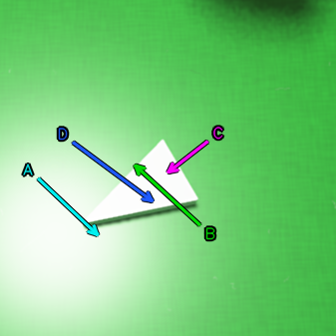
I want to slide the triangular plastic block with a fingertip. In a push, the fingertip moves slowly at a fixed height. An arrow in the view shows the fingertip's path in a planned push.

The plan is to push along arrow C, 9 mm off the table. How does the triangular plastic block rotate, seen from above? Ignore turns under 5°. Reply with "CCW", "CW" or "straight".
straight
